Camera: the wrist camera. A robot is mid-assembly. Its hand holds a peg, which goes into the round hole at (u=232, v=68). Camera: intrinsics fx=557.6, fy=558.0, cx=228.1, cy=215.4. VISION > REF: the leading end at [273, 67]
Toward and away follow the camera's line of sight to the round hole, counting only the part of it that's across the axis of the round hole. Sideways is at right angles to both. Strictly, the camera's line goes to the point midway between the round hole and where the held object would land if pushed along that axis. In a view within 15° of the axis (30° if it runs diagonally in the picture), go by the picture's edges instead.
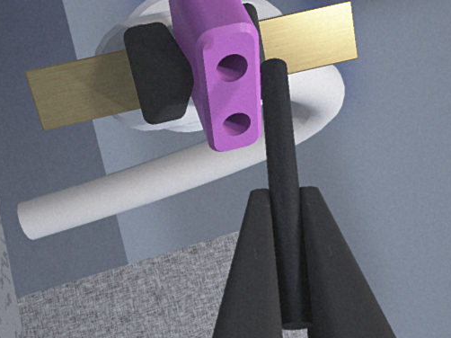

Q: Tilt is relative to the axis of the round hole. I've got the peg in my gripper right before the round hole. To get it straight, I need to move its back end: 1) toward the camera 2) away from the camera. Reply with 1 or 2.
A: 1
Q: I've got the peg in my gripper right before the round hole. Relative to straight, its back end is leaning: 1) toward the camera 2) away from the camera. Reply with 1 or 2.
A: 2
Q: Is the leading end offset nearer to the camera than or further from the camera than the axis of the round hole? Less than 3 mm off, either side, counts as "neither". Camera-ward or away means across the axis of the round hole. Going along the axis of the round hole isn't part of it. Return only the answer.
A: nearer
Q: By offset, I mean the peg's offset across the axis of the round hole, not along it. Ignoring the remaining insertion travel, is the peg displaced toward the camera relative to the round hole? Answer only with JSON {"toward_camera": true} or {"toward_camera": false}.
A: {"toward_camera": true}
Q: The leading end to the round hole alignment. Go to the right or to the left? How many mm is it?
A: left, 9 mm
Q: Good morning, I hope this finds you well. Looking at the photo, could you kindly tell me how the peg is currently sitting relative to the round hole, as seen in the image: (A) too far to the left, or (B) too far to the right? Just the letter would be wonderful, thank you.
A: B
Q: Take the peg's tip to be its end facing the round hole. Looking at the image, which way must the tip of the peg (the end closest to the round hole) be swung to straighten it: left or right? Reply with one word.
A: left
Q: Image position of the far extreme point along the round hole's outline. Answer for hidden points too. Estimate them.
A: [238, 79]
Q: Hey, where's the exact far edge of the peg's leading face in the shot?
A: [277, 75]
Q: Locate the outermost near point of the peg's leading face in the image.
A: [268, 59]
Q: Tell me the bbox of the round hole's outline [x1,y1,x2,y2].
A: [216, 54, 247, 81]
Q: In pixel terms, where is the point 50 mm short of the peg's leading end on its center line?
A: [291, 273]
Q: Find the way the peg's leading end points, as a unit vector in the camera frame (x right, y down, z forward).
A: [-0.04, -0.91, 0.42]
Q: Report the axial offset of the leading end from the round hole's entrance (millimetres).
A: 12 mm
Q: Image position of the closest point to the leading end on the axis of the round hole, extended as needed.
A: [245, 96]
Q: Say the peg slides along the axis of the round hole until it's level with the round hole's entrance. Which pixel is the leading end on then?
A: [258, 39]
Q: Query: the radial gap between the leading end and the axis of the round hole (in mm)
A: 10 mm
